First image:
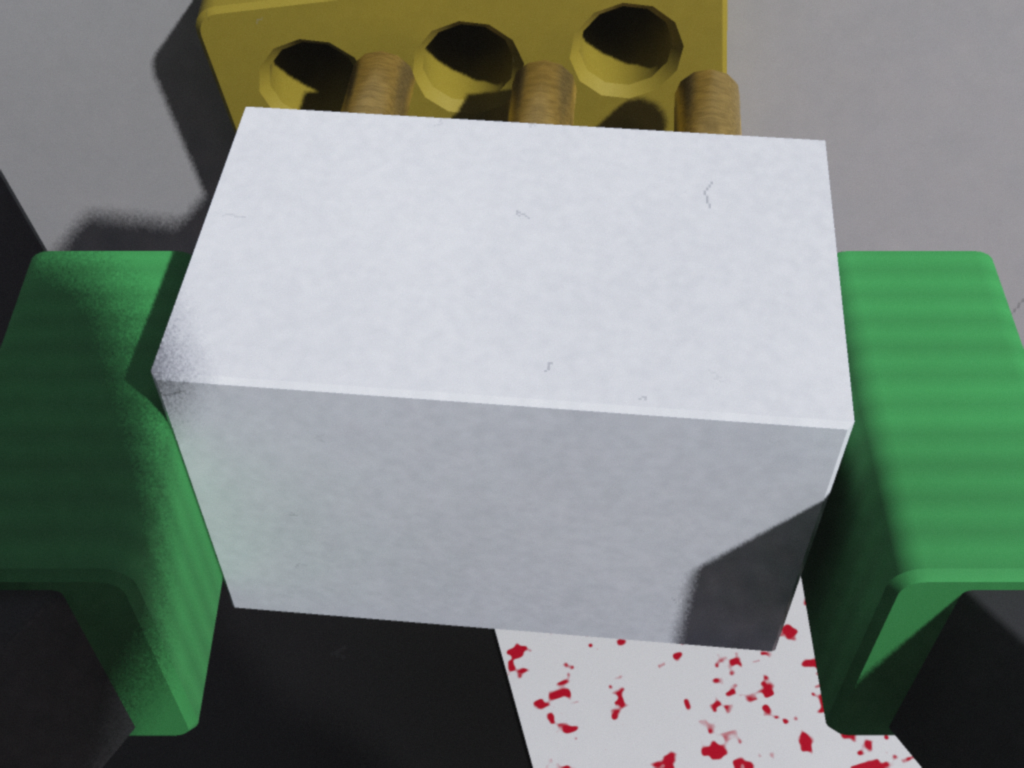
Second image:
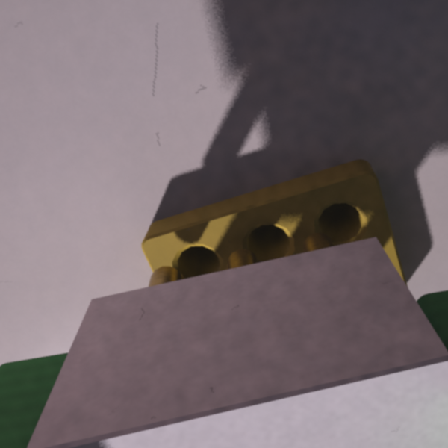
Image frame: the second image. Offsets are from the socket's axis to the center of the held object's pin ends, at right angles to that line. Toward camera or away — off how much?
2 mm away from the camera.
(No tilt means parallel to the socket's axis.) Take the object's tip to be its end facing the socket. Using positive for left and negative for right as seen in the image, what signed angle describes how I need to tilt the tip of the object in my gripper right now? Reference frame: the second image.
-5°
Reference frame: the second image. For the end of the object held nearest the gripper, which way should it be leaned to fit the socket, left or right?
left
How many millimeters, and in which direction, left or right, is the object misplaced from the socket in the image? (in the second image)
5 mm, left
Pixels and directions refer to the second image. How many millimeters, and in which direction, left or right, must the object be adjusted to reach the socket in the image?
5 mm, right
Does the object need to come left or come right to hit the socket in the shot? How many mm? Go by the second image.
Right, 5 mm
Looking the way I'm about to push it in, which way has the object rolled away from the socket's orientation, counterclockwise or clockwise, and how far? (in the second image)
Clockwise, 7°.
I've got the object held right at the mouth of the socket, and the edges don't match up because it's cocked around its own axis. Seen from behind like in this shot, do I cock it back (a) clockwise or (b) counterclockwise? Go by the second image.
b
